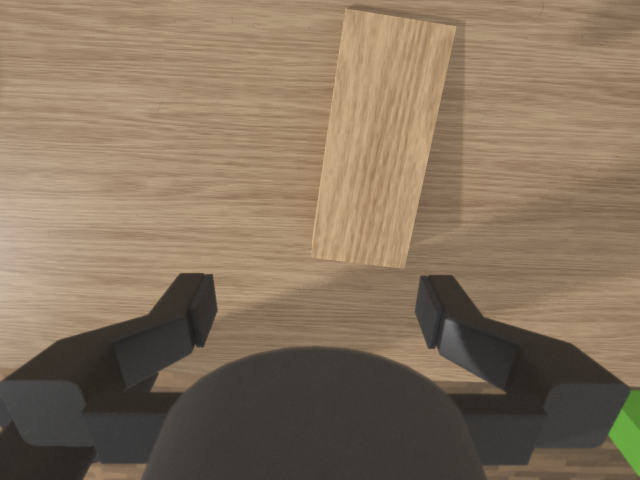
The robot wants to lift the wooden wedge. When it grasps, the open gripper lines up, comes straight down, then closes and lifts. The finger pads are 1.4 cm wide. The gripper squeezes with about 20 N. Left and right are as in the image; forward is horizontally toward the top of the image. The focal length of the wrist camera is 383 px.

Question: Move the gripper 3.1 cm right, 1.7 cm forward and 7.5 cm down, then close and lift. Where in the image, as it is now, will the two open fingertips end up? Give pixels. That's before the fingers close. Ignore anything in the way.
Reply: [314, 172] and [450, 173]

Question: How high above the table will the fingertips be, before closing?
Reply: 2.6 cm

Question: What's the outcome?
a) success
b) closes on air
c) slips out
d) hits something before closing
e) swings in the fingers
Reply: b

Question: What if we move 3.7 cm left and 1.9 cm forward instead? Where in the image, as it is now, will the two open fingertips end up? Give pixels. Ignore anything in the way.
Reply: [85, 238] and [302, 240]

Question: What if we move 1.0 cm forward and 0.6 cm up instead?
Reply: [206, 276] and [425, 278]

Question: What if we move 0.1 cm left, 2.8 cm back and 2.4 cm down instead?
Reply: [235, 314] and [392, 316]

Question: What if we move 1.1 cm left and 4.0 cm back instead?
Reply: [198, 383] and [373, 384]
